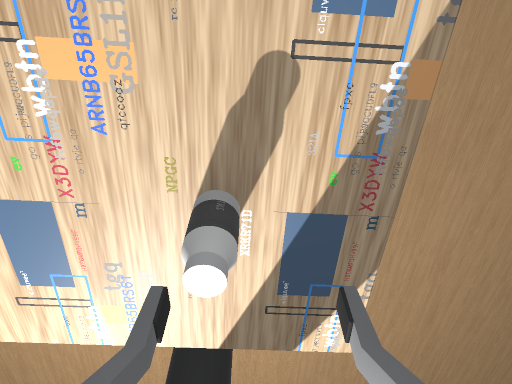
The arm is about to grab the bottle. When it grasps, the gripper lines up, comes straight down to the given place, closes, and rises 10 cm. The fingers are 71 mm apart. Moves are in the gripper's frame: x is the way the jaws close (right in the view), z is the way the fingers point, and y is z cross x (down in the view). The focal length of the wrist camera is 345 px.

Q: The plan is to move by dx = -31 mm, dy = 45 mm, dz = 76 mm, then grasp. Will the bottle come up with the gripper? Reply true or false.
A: true
